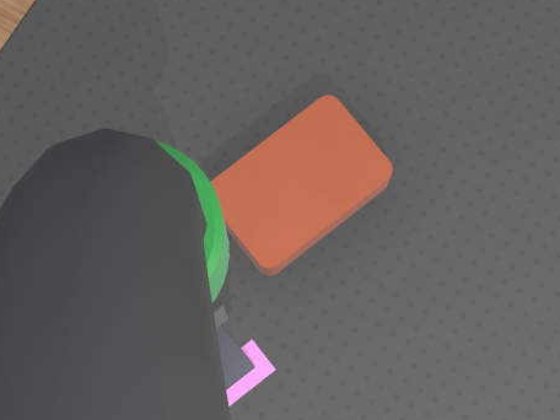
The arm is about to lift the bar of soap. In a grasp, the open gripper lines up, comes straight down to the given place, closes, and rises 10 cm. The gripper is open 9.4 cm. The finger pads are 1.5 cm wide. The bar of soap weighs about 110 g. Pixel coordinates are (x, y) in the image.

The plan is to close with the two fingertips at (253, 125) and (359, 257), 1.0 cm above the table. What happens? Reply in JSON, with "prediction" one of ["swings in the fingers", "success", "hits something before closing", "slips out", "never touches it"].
{"prediction": "success"}
